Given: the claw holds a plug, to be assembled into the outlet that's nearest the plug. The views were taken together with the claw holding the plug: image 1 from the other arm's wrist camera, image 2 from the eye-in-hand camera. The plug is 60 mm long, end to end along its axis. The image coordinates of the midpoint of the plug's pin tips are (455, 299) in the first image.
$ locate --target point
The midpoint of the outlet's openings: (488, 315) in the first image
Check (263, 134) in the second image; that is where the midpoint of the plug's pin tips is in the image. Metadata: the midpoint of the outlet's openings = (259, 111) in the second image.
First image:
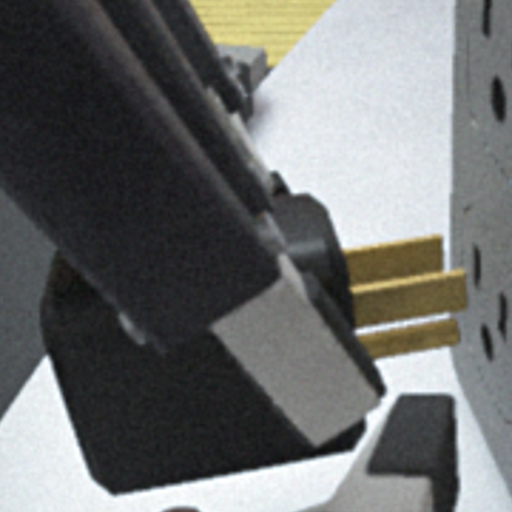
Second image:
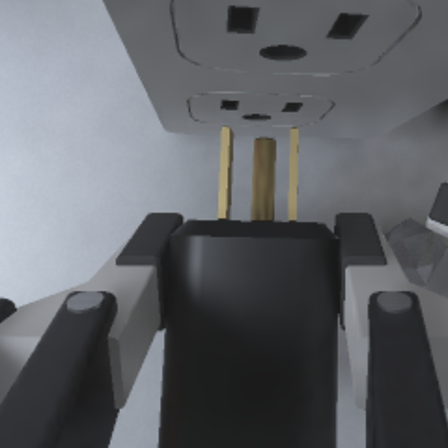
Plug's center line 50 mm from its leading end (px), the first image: (136, 355)
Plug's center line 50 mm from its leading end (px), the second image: (254, 399)
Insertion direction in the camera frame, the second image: [0.00, -0.99, 0.16]
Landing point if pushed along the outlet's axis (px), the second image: (263, 106)
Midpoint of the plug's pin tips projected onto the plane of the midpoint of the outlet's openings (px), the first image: (490, 292)

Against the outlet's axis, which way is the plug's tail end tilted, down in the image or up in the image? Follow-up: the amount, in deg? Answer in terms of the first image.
Up, 1°

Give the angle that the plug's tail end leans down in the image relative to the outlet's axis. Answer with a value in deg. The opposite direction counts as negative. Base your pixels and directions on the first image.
-1

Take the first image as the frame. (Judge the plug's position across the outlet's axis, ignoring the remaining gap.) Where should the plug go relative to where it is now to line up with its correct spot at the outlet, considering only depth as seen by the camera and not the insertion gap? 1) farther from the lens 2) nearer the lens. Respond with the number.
1

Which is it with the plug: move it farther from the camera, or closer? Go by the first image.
Move it farther from the camera, 3.8 mm.

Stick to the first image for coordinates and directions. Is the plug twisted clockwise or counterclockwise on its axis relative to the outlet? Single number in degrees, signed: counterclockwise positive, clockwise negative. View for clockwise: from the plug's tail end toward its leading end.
9

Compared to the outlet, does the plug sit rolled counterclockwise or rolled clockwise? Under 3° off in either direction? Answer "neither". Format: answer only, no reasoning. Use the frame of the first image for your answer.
Counterclockwise

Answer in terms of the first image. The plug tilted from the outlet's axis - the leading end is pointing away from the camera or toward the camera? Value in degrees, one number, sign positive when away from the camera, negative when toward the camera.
-1

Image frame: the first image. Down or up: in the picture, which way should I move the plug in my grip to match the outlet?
down

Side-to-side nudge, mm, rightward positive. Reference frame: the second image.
-0.9 mm

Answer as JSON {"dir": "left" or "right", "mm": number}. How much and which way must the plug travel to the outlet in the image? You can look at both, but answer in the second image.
{"dir": "left", "mm": 0.9}
